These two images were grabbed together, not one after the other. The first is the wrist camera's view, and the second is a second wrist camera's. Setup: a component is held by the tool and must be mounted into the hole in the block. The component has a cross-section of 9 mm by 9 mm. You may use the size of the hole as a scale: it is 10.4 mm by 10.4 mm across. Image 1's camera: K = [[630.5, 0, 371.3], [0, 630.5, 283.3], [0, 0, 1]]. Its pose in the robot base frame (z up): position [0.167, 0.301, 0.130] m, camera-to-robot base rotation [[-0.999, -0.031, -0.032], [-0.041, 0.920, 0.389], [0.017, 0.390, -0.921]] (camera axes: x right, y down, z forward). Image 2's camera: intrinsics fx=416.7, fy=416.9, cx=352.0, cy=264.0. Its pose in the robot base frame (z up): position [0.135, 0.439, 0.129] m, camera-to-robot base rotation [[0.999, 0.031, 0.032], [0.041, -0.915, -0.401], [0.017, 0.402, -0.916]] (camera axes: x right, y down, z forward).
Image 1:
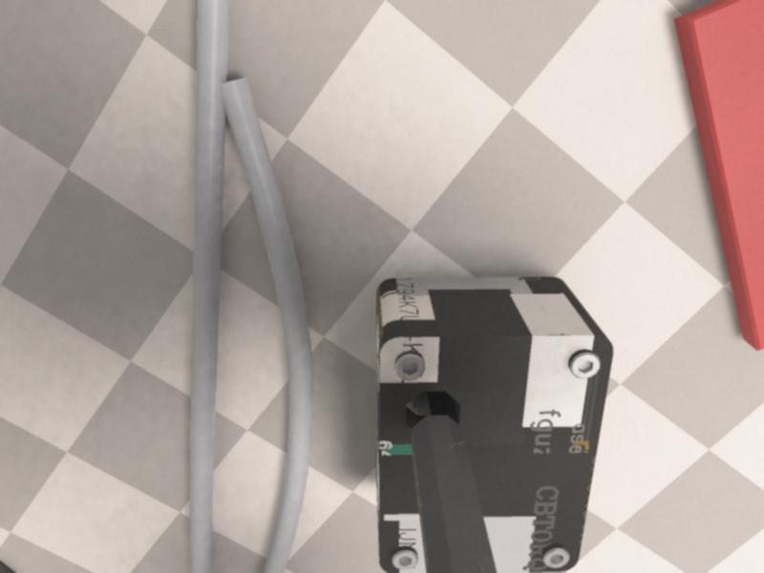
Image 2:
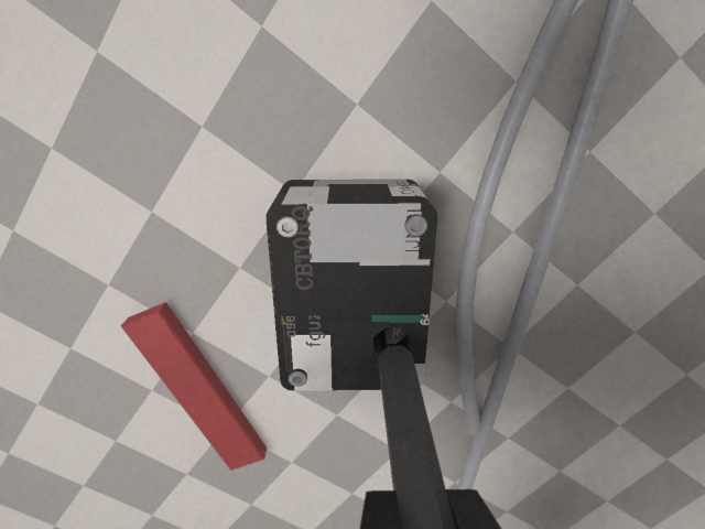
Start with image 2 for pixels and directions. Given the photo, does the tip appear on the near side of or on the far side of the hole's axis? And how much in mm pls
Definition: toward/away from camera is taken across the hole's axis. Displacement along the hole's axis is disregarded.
far side, 0.3 mm
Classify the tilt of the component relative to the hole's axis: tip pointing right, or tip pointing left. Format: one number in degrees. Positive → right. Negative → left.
0
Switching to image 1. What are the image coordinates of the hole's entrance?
[433, 414]
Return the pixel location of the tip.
[436, 436]
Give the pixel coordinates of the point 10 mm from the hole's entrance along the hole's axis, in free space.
[439, 447]
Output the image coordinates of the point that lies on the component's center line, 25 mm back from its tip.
[455, 543]
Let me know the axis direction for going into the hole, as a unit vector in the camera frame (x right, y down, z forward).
[-0.02, -0.39, 0.92]
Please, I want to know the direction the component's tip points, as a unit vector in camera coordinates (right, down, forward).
[-0.02, -0.39, 0.92]
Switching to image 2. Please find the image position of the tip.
[395, 359]
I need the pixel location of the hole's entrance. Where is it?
[391, 343]
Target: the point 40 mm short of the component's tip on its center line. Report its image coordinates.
[419, 492]
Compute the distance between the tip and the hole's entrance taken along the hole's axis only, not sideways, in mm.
7.3 mm
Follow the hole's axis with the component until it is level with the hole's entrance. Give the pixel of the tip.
[392, 344]
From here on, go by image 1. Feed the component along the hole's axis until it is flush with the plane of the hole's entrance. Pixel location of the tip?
[432, 413]
